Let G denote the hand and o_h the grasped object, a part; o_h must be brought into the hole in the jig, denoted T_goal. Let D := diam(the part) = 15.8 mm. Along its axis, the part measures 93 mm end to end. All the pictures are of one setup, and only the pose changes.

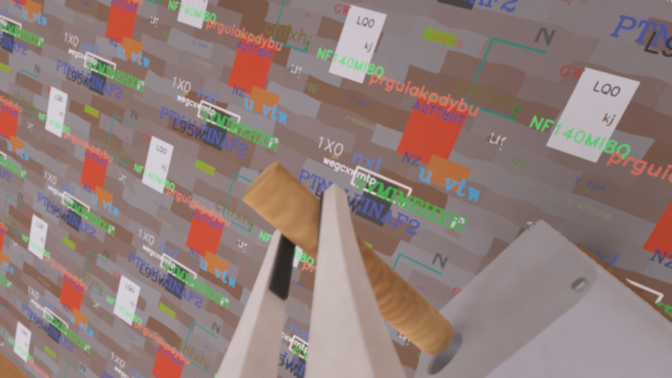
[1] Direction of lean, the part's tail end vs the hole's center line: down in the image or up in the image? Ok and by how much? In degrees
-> 1.8° down
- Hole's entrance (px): x=444, y=353
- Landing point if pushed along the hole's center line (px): x=446, y=345
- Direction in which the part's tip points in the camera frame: [0.67, 0.65, 0.36]
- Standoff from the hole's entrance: 6 mm

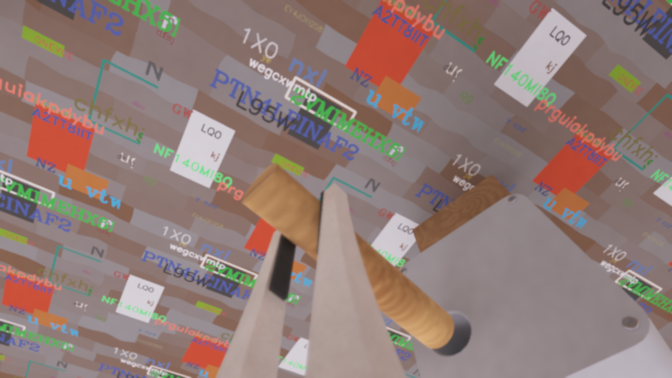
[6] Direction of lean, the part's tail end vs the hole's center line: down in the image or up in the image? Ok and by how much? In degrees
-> 1.7° down
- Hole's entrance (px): x=449, y=332
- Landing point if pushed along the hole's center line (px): x=447, y=338
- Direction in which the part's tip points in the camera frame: [0.68, 0.63, 0.38]
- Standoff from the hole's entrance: 8 mm

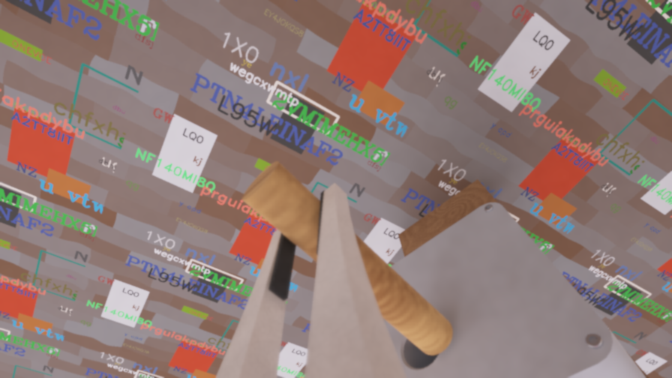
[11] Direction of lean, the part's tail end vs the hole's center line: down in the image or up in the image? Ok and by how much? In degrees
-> 0.1° up
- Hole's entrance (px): x=420, y=344
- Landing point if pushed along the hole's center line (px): x=436, y=336
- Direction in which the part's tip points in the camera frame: [0.67, 0.65, 0.36]
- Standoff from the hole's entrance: 1 mm

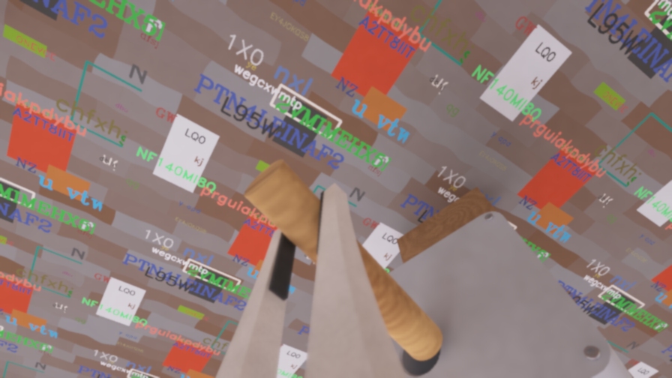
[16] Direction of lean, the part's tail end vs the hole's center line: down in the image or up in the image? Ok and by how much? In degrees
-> 2.0° up
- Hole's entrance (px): x=419, y=351
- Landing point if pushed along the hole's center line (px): x=429, y=345
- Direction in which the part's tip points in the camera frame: [0.62, 0.69, 0.37]
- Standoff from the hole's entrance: 4 mm

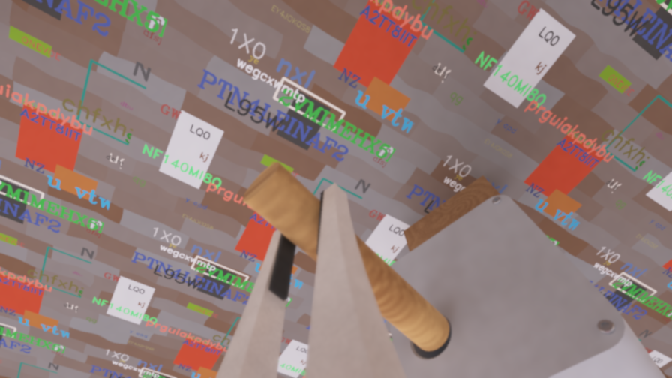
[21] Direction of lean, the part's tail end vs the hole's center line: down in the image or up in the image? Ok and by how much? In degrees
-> 0.2° down
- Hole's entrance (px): x=430, y=335
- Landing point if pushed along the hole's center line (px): x=433, y=333
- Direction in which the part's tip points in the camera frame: [0.66, 0.65, 0.39]
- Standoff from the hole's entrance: 1 mm

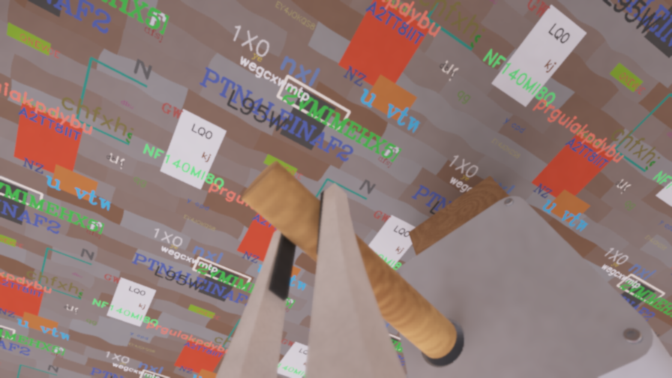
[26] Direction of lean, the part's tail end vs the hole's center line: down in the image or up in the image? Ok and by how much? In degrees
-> 0.0°
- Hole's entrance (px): x=442, y=341
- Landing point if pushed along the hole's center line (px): x=442, y=341
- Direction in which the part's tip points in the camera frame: [0.68, 0.66, 0.32]
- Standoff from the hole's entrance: 3 mm

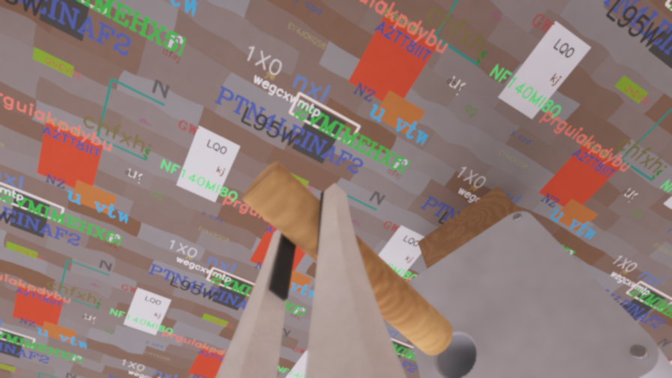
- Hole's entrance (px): x=454, y=354
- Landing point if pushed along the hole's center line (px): x=454, y=352
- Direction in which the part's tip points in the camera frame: [0.67, 0.65, 0.36]
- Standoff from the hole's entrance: 14 mm

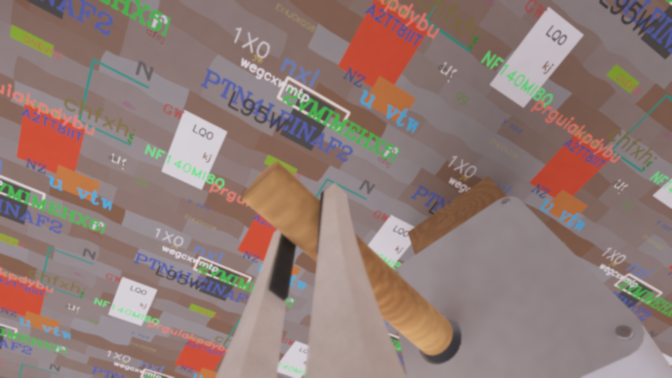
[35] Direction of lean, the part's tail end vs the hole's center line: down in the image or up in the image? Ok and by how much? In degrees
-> 0.0°
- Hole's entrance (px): x=439, y=339
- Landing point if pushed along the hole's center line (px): x=439, y=339
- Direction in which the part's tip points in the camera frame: [0.67, 0.65, 0.36]
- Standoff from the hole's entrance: 3 mm
